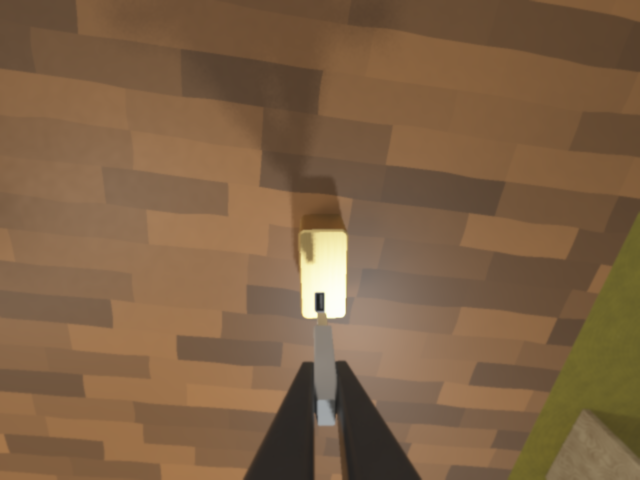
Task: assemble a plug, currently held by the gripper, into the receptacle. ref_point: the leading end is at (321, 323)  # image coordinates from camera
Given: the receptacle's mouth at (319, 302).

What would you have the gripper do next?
Shift the plug 0.5 mm left and 8.3 mm farther from the camera. Then push it straight in.
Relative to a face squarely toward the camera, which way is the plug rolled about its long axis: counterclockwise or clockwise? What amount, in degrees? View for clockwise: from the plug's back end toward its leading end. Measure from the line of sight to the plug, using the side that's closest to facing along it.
Clockwise, 2 deg
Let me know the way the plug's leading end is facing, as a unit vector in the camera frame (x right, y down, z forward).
[-0.02, -0.33, 0.94]
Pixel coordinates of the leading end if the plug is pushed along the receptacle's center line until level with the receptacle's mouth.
(320, 289)
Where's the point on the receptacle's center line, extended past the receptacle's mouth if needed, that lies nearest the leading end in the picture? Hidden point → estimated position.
(321, 337)
